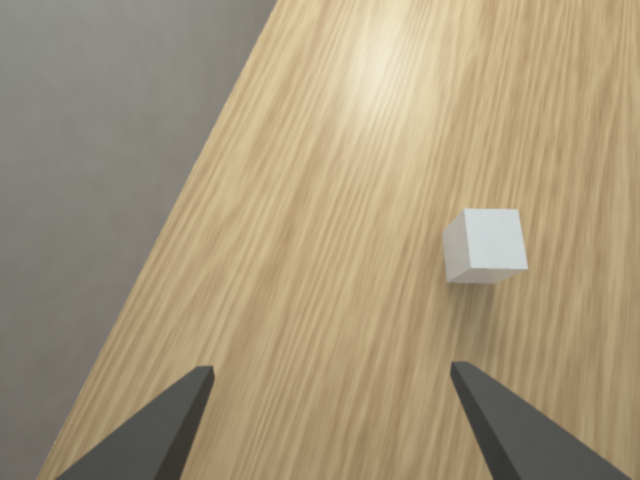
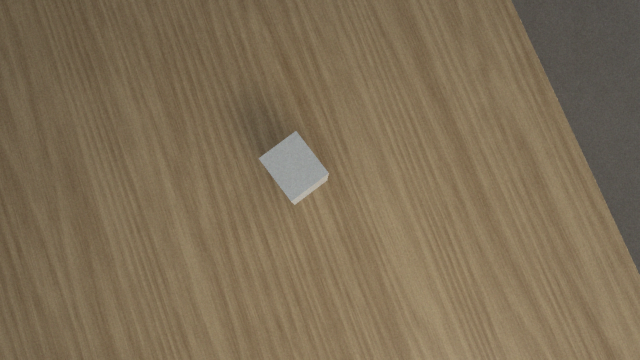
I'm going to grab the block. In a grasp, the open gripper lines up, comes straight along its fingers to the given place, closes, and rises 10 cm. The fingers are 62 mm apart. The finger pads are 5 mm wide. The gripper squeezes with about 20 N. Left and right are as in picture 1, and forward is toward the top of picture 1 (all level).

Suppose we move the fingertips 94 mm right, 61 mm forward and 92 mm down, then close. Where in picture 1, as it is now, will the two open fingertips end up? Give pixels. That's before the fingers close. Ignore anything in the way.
(439, 248) and (548, 245)

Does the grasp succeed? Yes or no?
Yes
